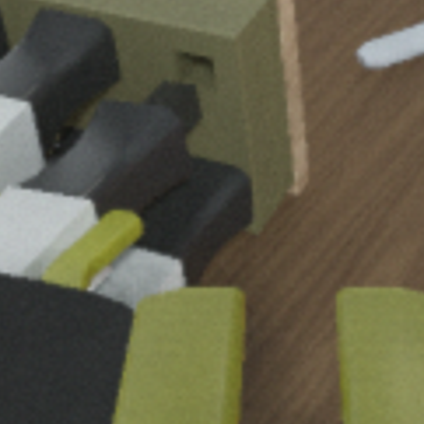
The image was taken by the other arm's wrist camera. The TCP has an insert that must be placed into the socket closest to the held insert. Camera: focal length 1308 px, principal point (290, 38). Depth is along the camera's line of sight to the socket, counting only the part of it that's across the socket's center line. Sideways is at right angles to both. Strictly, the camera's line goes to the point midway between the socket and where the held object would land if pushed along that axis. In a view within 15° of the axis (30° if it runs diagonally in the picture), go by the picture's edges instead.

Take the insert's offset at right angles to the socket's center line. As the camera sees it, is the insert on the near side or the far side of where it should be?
the far side
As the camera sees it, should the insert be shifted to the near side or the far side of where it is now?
the near side
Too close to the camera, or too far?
Too far.
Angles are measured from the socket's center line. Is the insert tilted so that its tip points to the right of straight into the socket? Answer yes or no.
yes
